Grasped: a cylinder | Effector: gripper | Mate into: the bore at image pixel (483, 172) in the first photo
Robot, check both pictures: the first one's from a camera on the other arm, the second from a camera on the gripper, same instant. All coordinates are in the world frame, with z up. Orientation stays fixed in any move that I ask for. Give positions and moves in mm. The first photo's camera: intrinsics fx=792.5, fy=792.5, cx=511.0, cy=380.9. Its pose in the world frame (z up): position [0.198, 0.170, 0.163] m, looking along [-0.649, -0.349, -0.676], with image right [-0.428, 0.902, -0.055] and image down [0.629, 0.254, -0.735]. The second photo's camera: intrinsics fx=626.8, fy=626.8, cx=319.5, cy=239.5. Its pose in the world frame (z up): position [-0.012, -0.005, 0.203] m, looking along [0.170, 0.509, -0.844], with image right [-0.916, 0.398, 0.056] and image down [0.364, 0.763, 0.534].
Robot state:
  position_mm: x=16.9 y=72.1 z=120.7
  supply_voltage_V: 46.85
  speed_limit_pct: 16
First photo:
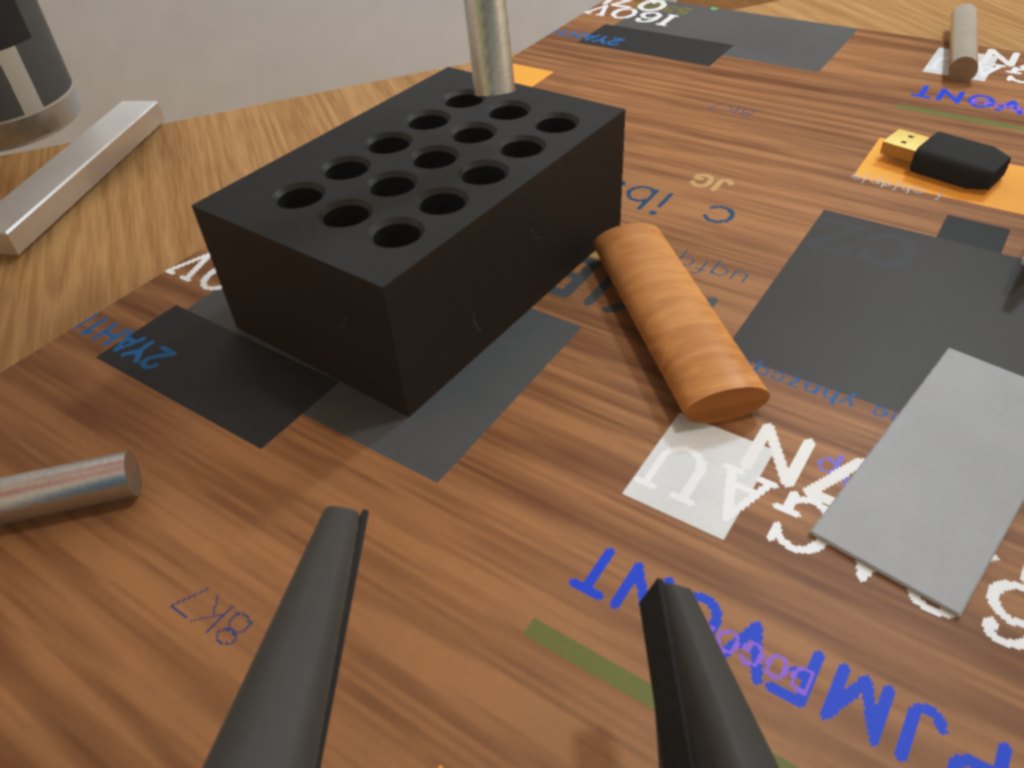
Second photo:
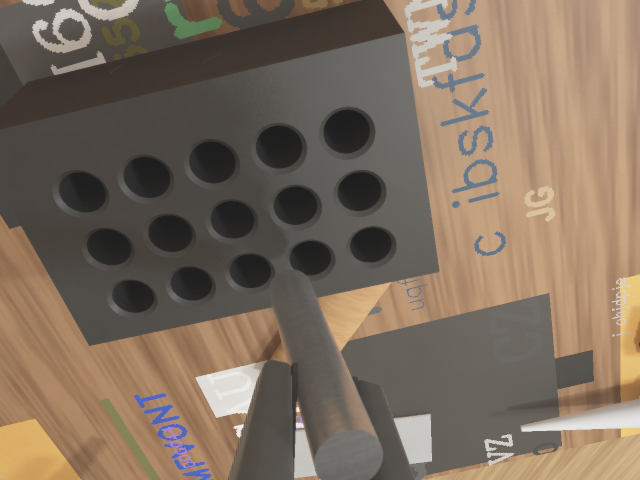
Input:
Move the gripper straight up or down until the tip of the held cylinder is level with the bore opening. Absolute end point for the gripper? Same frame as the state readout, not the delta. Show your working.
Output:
Now at x=16.9 y=72.1 z=120.7
Move by x=0.0 y=0.0 z=-15.6
x: 16.9 + 0.0 = 16.9
y: 72.1 + 0.0 = 72.1
z: 120.7 - 15.6 = 105.1
Final answer: x=16.9 y=72.1 z=105.1
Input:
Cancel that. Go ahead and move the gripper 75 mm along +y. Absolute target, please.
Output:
x=16.9 y=147.1 z=120.7
